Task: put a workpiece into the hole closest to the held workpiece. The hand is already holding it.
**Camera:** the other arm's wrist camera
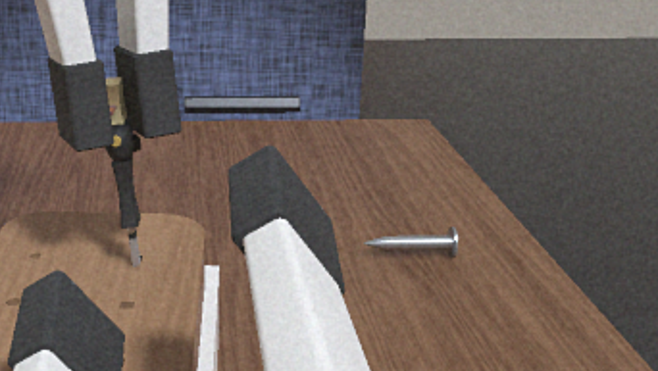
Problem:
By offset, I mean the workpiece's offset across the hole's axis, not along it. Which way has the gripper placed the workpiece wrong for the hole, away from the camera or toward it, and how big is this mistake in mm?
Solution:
Toward the camera, 4.4 mm.
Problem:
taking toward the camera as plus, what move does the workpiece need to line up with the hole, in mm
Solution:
-4.4 mm
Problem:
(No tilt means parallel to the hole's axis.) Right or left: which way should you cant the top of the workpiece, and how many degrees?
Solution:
Right, 6.4 degrees
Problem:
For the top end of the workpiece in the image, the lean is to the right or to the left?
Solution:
left
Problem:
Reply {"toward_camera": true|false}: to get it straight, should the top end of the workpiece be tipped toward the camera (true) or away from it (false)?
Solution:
{"toward_camera": true}
